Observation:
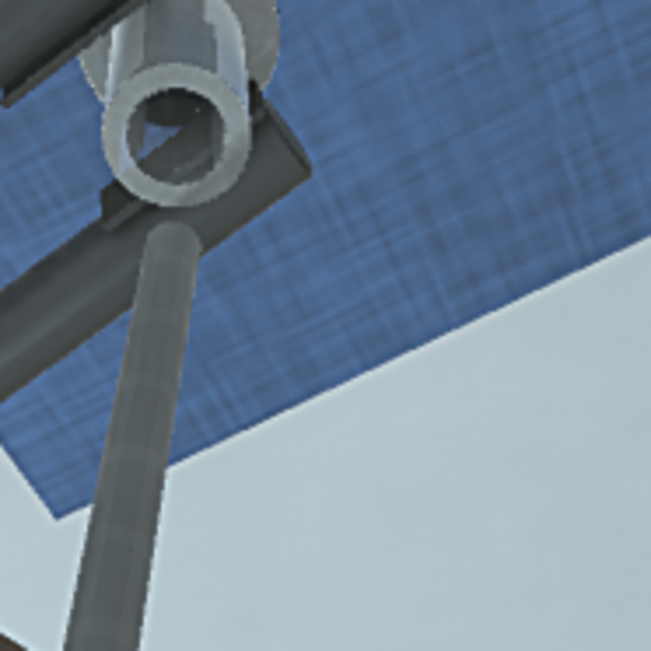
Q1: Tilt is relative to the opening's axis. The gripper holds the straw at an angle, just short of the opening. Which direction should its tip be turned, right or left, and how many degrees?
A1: Left, 4 degrees
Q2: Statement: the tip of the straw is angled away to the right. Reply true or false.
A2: true
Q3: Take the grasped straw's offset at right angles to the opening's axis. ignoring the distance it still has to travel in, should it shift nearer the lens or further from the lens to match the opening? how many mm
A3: nearer the lens, 12.3 mm
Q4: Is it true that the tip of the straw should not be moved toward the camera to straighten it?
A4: Yes
